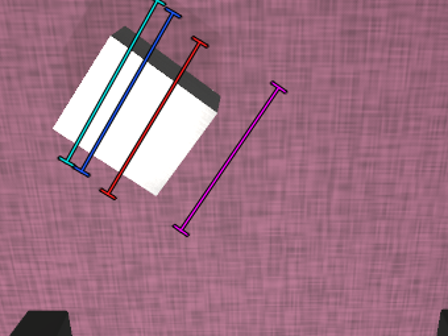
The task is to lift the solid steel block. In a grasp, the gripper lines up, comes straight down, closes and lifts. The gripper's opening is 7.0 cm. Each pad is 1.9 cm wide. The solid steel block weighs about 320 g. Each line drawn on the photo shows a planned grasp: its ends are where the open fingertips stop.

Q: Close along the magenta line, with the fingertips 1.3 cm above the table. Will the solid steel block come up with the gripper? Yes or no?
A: No
